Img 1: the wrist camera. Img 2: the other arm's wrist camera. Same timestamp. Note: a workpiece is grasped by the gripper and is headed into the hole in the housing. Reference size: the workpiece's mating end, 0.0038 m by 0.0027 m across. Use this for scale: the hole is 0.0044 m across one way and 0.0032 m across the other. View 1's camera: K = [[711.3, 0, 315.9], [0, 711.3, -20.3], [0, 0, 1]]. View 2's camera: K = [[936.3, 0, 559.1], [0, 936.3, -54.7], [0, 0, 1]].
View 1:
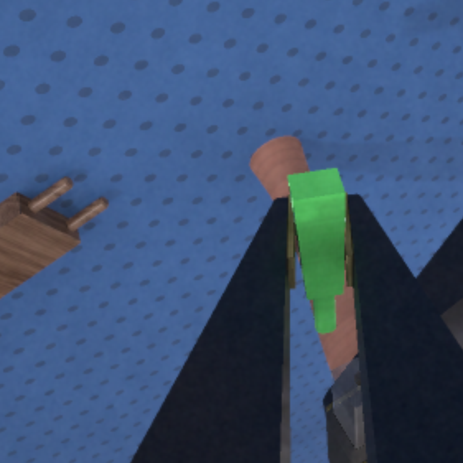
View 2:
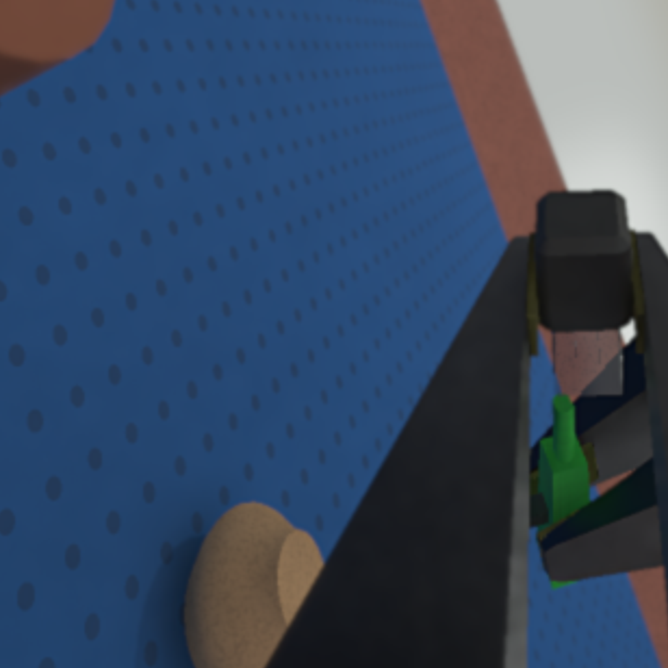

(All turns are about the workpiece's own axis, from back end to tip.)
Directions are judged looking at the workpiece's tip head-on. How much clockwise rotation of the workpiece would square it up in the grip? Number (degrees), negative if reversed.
-8
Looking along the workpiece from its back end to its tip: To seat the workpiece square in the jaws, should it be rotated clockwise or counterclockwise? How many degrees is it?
Clockwise, 8°
